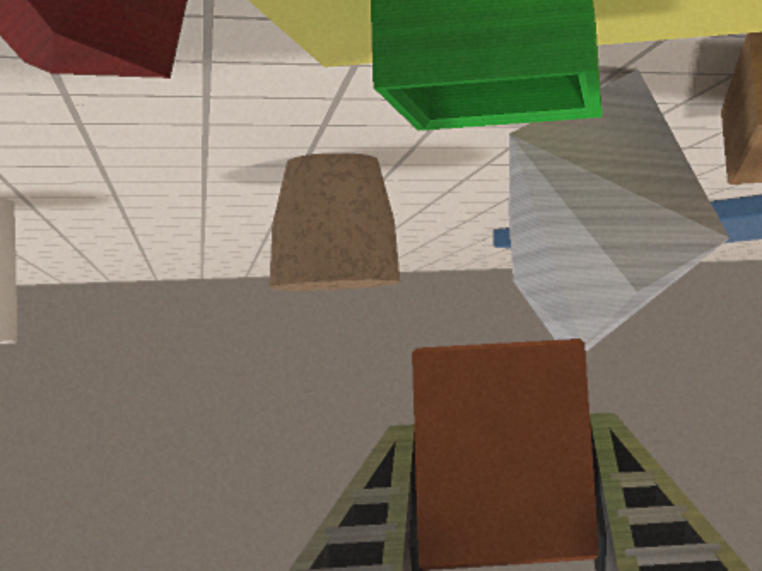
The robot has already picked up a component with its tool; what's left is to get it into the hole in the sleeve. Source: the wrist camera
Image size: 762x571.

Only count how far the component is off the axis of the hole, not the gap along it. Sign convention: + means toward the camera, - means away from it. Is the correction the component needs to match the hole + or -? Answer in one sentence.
The correction is -.
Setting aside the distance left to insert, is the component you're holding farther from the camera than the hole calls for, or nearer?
Nearer
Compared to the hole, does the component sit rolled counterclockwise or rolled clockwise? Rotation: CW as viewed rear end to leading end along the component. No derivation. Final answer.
Clockwise
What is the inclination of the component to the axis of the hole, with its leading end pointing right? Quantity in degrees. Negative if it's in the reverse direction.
0
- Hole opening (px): (497, 103)
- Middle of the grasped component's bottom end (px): (498, 343)
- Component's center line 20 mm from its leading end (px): (507, 519)
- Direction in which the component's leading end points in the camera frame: [-0.06, -0.98, 0.19]
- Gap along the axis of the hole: 32 mm
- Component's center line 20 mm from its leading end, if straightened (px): (507, 519)
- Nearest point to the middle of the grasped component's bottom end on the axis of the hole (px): (509, 343)
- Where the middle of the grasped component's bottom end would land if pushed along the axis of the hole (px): (485, 85)
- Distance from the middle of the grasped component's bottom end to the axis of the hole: 10 mm
